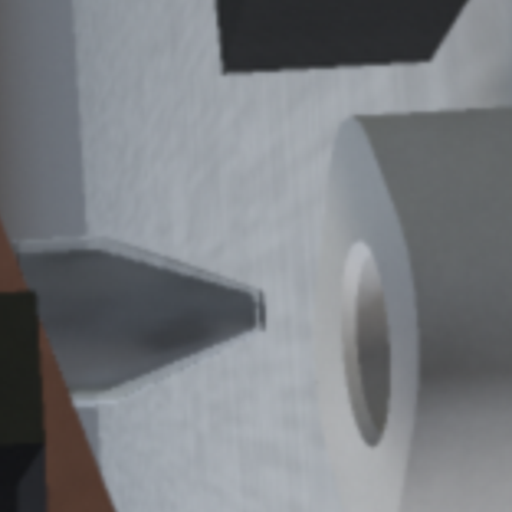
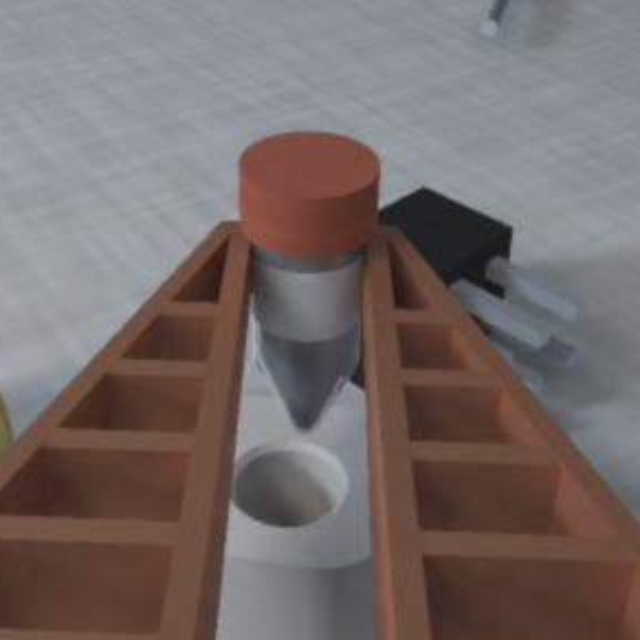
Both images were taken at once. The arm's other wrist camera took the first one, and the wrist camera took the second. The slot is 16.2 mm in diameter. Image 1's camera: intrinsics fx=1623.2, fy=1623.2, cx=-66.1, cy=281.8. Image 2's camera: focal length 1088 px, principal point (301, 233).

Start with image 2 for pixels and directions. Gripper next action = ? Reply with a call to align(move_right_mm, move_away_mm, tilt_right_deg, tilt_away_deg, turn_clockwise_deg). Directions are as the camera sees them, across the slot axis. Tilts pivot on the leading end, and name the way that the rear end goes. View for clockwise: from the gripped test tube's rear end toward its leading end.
align(-2.5, -2.7, 0, 0, 0)

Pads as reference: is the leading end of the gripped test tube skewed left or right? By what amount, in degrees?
Right, 0.8°
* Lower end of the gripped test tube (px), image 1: (262, 310)
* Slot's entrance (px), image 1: (364, 344)
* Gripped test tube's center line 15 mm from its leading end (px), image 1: (95, 320)
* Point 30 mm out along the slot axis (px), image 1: (28, 362)
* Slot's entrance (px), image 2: (287, 481)
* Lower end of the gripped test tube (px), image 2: (304, 426)
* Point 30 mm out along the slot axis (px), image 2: (288, 321)
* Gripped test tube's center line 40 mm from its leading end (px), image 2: (308, 192)
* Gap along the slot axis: 8.7 mm
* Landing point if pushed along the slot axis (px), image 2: (304, 469)
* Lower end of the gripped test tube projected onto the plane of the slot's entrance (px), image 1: (359, 305)
